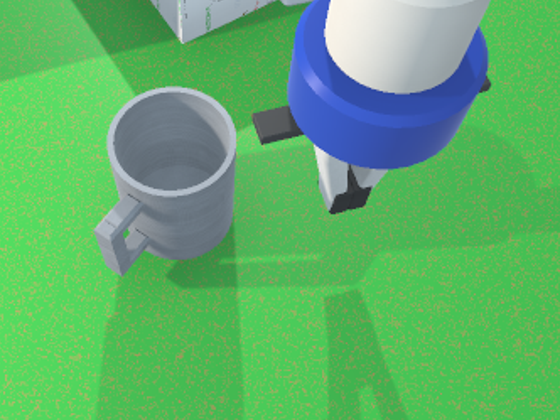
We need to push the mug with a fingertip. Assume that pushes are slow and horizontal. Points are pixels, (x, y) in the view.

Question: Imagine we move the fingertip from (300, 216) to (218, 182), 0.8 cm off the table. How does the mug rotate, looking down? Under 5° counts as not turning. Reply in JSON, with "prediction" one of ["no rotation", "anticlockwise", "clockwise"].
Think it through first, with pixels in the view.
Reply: In the view, it goes mostly left.
The center of mass is at (169, 190). Projected to the push's height, it's at (172, 211).
The push's line passes above the center of mass.
Pushing left, above the center of mass, turns it counterclockwise.
Answer: {"prediction": "anticlockwise"}
